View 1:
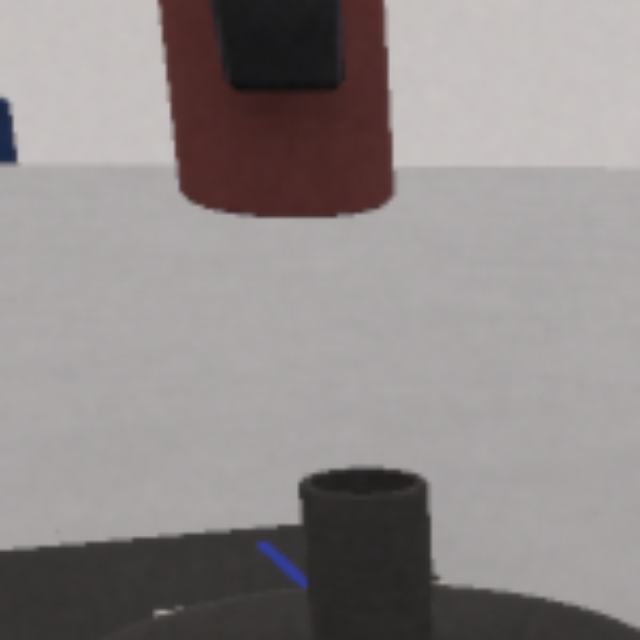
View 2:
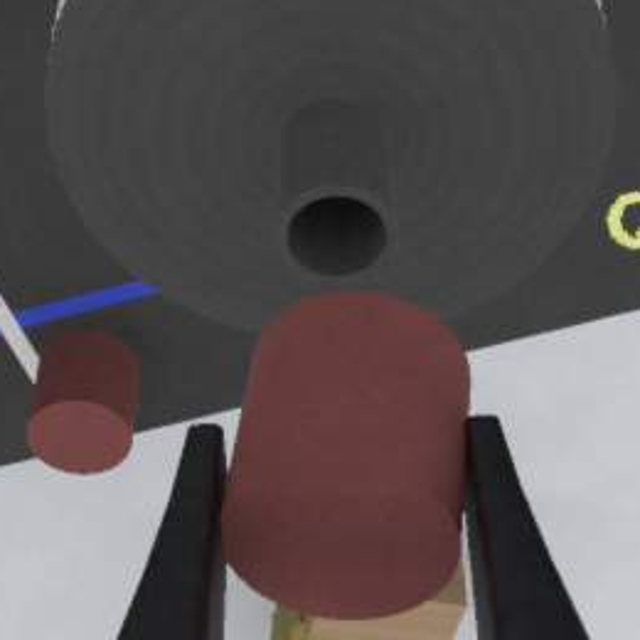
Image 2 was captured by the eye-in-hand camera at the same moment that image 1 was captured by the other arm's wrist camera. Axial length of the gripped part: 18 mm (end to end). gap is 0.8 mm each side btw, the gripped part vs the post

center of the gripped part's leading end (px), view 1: (288, 194)
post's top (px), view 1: (363, 481)
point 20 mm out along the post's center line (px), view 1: (348, 249)
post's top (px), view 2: (336, 237)
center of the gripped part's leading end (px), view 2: (361, 373)
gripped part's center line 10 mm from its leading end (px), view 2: (349, 461)
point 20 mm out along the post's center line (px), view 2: (341, 381)
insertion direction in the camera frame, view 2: [-0.05, -0.69, 0.72]
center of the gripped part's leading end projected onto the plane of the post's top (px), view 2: (353, 195)
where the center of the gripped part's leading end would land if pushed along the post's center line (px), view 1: (310, 477)

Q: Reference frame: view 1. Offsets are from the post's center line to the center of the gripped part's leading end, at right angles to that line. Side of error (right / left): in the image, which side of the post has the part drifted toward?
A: Left

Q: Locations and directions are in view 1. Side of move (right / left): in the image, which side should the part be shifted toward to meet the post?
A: Right

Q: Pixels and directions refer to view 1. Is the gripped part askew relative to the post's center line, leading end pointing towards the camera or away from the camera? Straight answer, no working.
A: away

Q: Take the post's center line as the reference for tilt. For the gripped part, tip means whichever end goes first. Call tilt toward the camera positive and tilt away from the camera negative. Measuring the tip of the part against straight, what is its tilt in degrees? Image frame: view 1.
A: -6.9°

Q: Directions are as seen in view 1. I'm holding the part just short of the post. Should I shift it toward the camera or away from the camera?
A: I should shift it toward the camera.

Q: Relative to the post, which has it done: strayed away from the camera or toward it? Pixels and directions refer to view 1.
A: away
